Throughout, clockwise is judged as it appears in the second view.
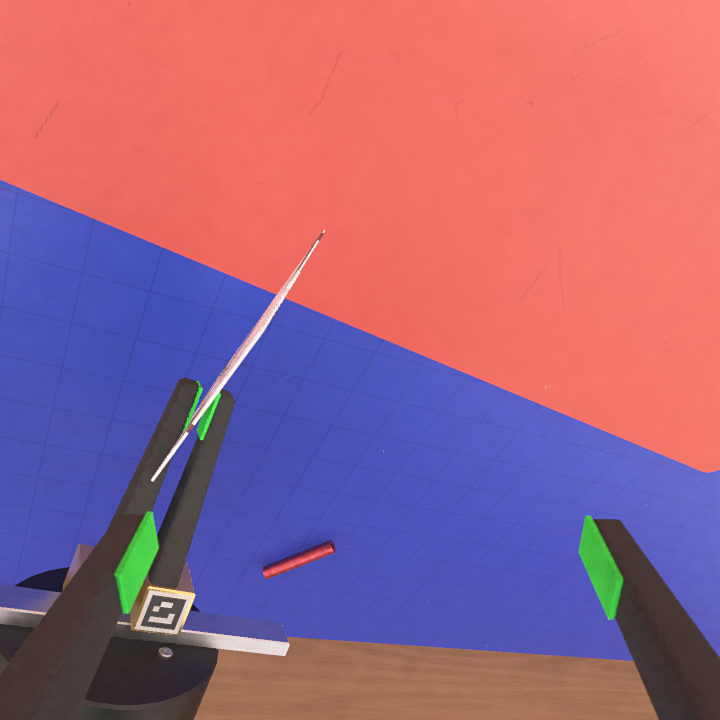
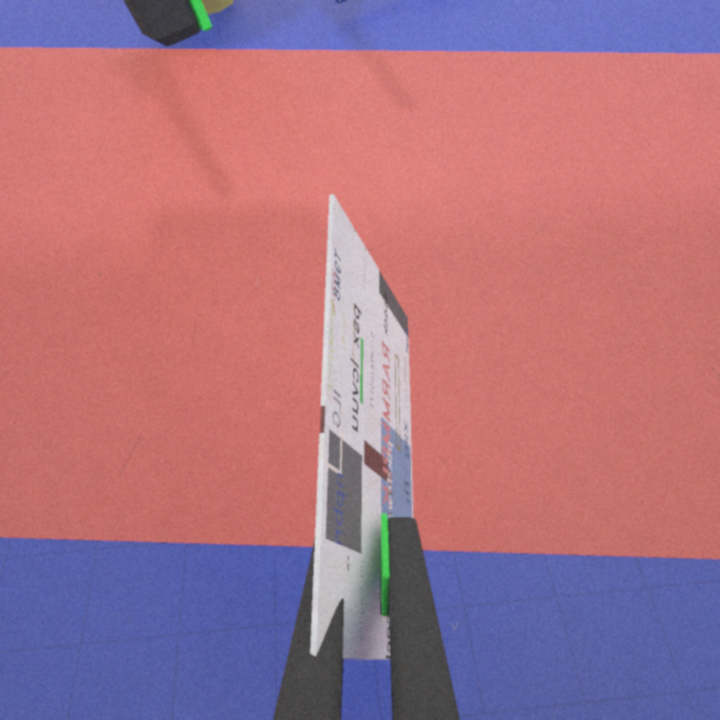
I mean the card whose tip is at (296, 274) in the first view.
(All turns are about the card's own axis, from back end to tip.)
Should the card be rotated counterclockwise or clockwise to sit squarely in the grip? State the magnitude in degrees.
clockwise, 20 degrees
